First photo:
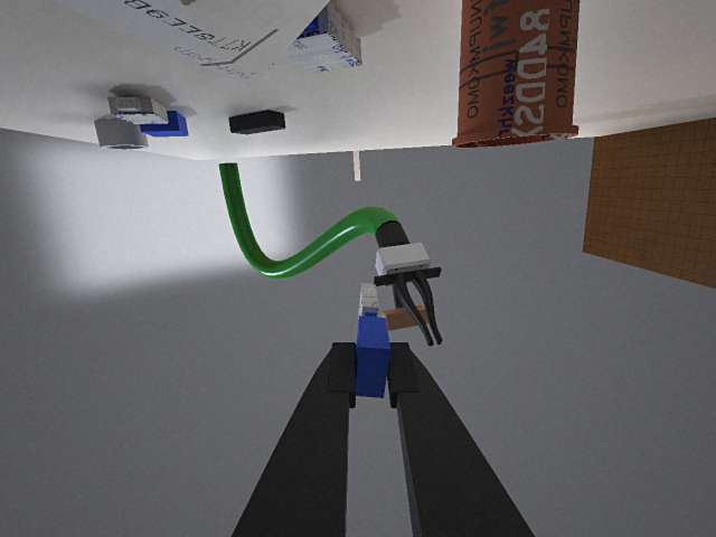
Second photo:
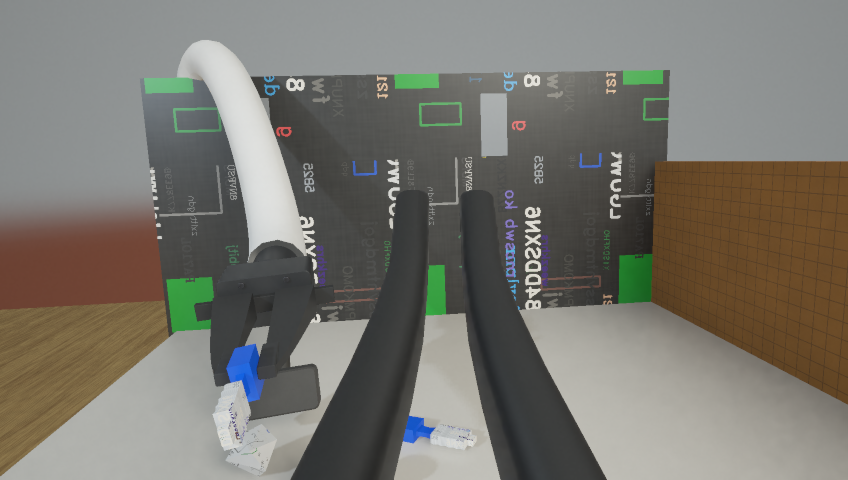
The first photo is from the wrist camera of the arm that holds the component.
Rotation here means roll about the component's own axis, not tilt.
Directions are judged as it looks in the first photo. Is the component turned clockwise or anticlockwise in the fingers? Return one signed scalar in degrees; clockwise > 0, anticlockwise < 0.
6

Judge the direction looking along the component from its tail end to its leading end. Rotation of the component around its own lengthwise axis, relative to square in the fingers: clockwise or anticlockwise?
clockwise

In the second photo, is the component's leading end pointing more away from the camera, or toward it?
toward

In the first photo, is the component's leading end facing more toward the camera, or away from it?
away
